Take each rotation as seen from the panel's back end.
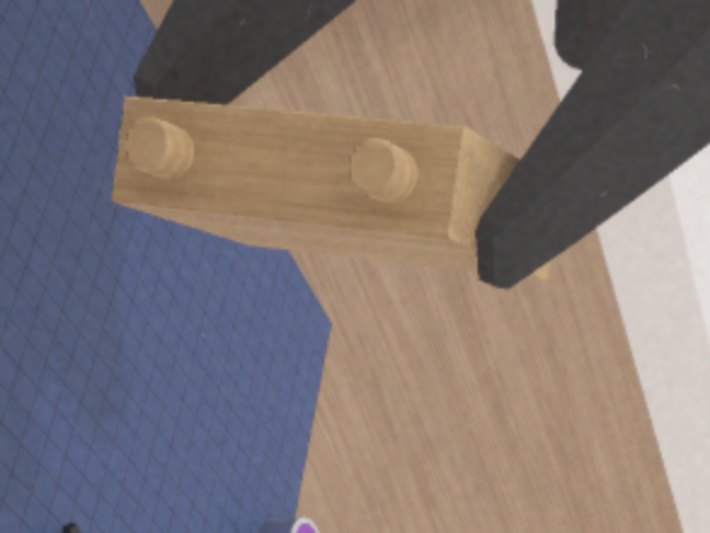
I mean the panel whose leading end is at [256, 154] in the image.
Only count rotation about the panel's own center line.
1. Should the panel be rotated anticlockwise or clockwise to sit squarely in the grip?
Anticlockwise

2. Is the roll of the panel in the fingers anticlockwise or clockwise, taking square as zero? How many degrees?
Clockwise, 15°
